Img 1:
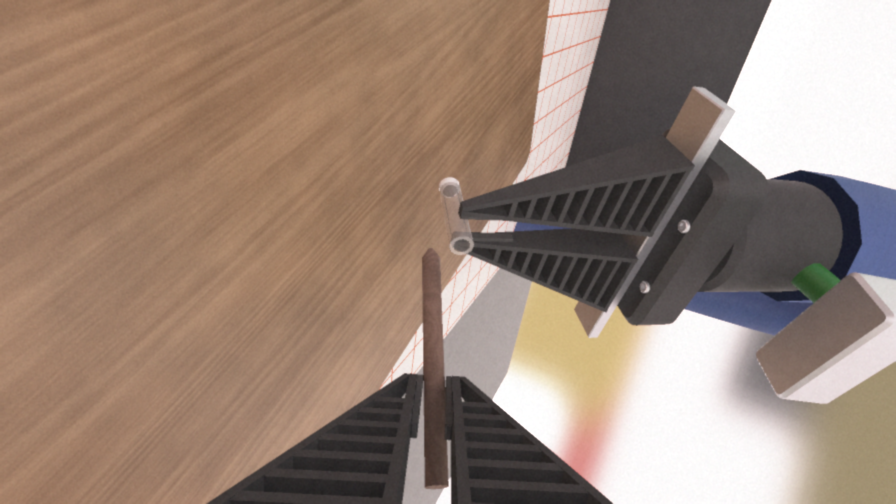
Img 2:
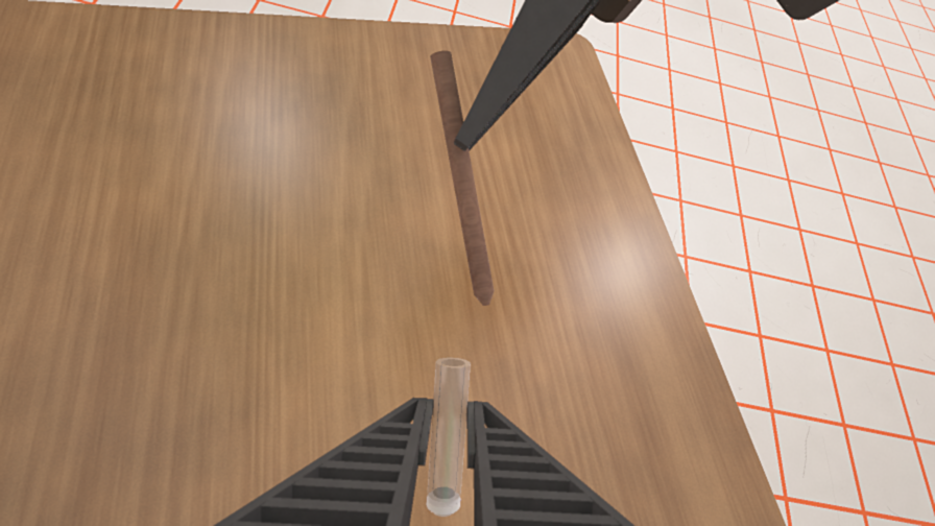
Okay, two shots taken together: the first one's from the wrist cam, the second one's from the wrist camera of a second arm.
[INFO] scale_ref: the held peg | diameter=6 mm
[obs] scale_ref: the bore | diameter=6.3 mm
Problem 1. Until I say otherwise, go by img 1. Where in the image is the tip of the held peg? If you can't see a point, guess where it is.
[430, 249]
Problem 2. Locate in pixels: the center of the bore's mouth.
[461, 245]
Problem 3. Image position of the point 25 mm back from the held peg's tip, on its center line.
[432, 317]
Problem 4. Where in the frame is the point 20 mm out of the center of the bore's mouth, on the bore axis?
[469, 283]
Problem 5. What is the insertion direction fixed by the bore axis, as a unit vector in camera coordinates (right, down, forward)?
[-0.13, -0.66, 0.74]
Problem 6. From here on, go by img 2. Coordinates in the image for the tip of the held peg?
[486, 305]
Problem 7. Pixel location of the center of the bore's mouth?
[453, 362]
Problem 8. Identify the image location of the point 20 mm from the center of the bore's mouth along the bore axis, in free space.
[458, 287]
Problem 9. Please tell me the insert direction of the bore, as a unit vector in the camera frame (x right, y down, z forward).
[-0.07, 0.99, 0.09]
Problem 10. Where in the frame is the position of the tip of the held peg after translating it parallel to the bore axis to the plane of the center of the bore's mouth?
[482, 350]
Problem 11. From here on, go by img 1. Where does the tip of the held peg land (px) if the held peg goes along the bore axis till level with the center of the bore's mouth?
[427, 224]
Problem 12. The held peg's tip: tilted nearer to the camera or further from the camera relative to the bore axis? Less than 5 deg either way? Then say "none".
Nearer
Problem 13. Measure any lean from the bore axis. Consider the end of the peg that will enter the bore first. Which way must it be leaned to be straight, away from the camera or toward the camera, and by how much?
Away from the camera, 13°
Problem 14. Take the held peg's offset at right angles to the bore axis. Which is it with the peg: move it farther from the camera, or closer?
Move it farther from the camera, 12.5 mm.
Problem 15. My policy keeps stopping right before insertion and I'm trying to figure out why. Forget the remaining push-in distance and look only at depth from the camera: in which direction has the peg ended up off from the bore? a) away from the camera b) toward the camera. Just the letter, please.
b
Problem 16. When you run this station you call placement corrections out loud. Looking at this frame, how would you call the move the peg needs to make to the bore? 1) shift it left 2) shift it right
2
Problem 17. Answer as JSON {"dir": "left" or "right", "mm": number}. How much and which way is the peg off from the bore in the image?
{"dir": "left", "mm": 10.9}
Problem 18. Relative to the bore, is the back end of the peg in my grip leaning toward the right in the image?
No
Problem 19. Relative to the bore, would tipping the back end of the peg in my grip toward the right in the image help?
Yes
